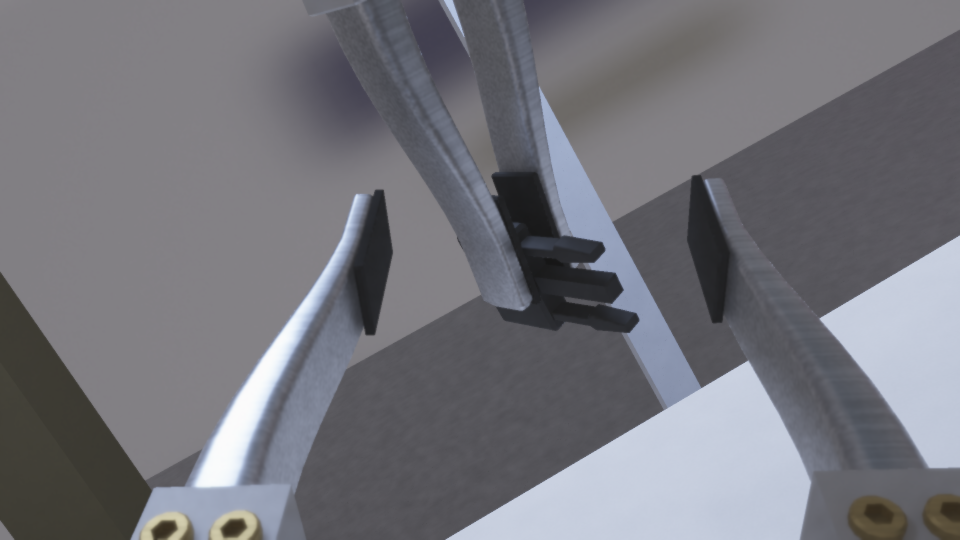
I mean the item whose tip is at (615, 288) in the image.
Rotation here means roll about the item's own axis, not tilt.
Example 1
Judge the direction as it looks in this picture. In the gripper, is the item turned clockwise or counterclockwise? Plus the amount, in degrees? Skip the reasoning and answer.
Counterclockwise, 9°
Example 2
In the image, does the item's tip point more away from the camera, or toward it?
Toward
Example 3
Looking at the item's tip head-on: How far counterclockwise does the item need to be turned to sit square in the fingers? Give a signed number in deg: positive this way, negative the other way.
-9
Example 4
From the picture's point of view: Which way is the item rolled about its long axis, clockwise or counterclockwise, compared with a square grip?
Counterclockwise
